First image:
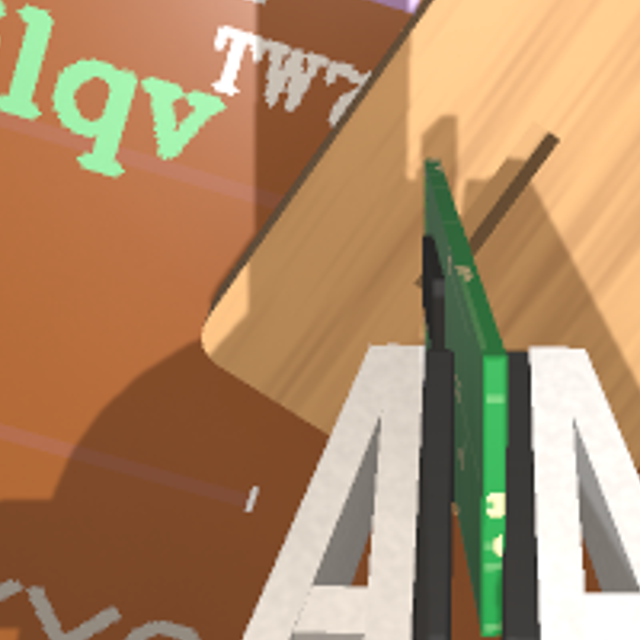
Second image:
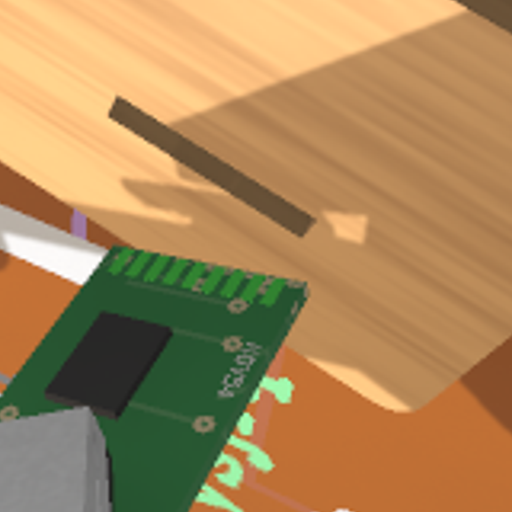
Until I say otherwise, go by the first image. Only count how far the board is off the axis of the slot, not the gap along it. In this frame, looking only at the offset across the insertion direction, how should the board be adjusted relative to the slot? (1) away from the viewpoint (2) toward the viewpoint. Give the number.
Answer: 2

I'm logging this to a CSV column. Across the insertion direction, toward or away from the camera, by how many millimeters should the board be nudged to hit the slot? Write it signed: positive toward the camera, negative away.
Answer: 1

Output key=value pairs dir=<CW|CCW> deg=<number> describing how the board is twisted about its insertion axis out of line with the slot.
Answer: dir=CCW deg=35

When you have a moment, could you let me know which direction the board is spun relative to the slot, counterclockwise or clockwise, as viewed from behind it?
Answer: Counterclockwise

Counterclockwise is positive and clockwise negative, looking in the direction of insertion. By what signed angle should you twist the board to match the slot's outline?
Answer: -35°

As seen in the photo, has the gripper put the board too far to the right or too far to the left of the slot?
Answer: It has put it too far to the left.

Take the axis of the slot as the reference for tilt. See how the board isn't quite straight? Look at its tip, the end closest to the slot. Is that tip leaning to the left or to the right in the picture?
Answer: Left

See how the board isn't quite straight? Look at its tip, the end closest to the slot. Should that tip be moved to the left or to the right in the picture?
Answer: Right
